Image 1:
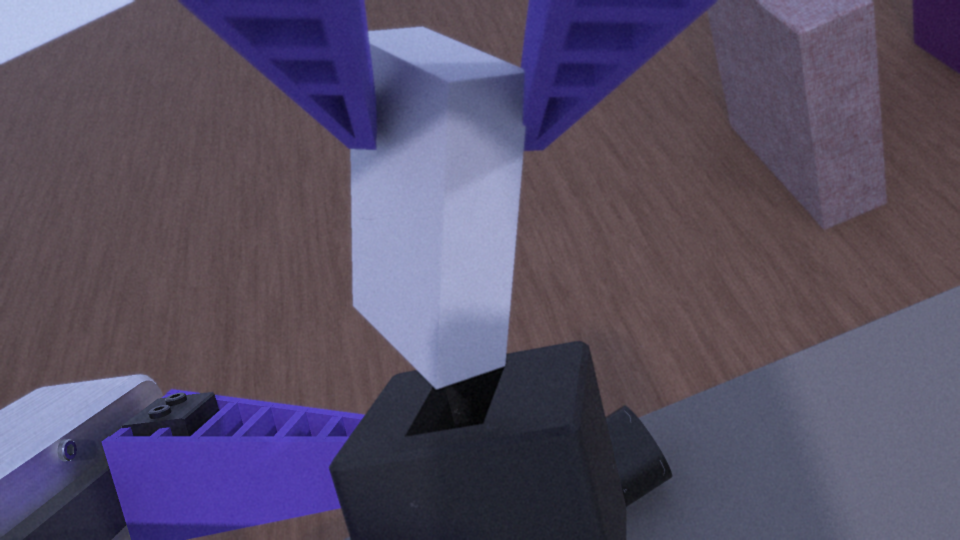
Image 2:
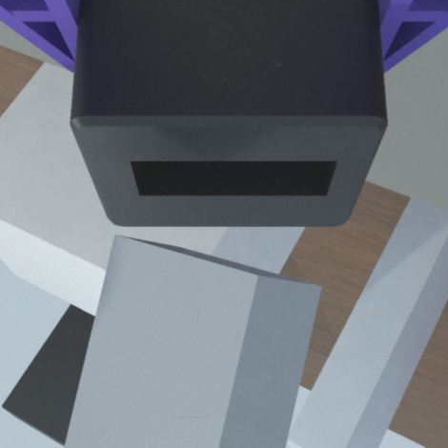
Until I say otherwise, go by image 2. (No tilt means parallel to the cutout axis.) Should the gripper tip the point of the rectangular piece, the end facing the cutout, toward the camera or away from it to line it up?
Away from it
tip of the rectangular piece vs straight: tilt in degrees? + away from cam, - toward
-20°
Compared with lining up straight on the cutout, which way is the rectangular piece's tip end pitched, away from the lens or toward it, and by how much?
Toward the lens, 20°
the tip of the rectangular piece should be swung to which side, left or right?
left
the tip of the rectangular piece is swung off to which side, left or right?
right
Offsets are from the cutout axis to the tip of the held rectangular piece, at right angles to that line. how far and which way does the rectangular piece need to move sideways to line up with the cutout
3 mm right
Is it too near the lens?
Yes
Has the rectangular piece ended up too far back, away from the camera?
No
